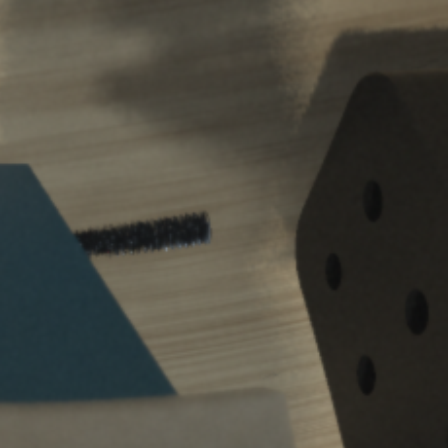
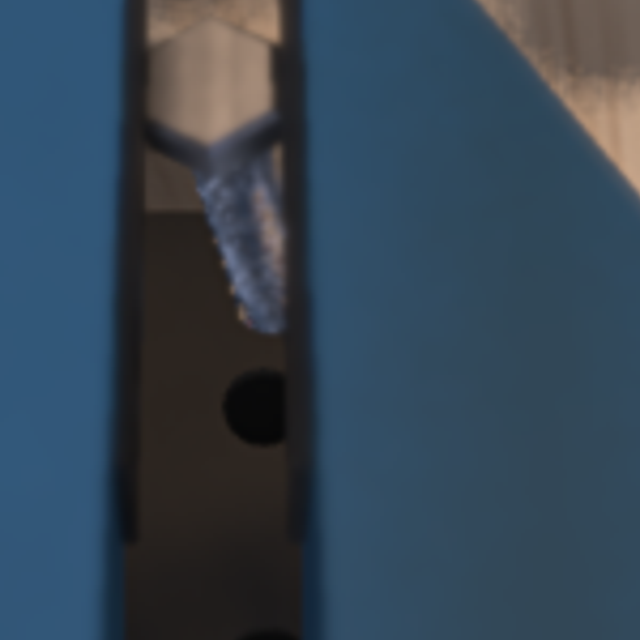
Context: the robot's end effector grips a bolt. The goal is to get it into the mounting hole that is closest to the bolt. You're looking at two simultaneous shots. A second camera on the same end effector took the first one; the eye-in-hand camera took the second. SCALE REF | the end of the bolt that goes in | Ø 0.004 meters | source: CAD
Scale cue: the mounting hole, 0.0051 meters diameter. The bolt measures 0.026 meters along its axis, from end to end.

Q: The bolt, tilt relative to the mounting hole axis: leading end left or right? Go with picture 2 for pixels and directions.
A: right

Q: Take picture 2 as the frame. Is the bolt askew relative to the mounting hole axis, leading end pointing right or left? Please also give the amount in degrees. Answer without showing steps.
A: 8° right

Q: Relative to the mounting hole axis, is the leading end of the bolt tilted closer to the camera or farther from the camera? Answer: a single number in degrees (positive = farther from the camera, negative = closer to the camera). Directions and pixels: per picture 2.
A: +1

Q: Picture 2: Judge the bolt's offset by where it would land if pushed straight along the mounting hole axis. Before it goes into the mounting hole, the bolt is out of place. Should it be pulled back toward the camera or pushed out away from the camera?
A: Pushed out
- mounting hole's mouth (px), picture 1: (372, 201)
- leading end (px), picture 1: (207, 227)
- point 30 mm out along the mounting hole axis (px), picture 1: (131, 219)
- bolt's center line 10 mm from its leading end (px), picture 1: (118, 239)
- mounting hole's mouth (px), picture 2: (263, 407)
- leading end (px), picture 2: (274, 300)
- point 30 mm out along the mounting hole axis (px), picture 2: (274, 204)
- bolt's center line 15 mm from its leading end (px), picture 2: (239, 183)
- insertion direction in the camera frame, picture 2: [0.00, 0.55, 0.84]
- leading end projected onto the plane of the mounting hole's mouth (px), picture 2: (266, 435)
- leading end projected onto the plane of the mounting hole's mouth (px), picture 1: (377, 211)
